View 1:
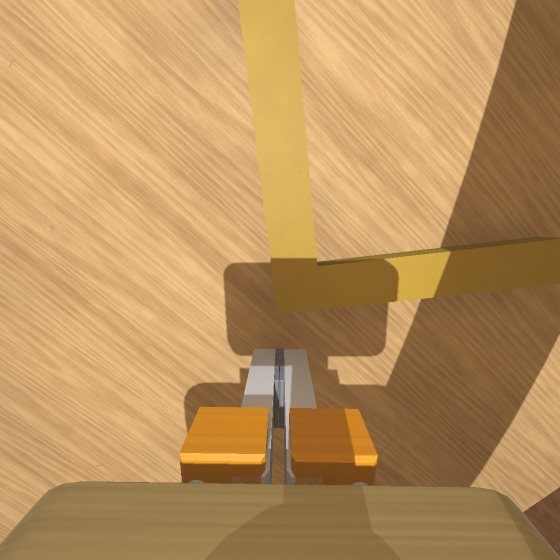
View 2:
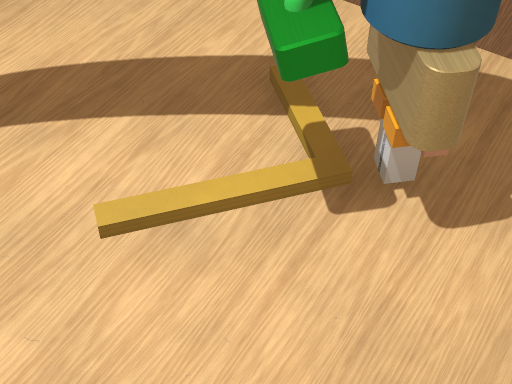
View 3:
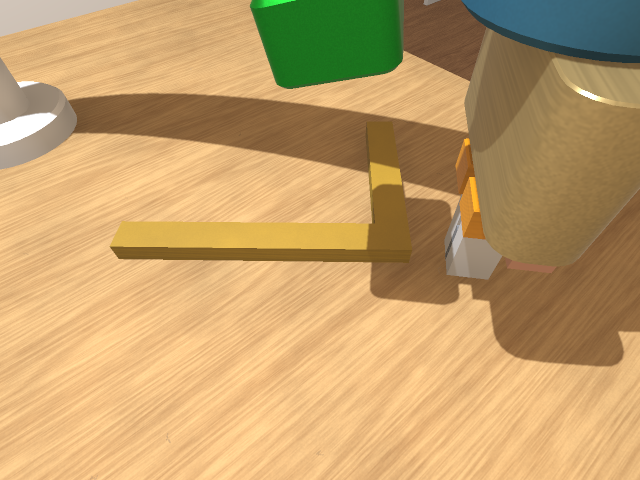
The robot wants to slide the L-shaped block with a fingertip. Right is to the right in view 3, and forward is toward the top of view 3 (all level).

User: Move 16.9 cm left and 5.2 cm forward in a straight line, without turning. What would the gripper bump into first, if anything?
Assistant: The L-shaped block
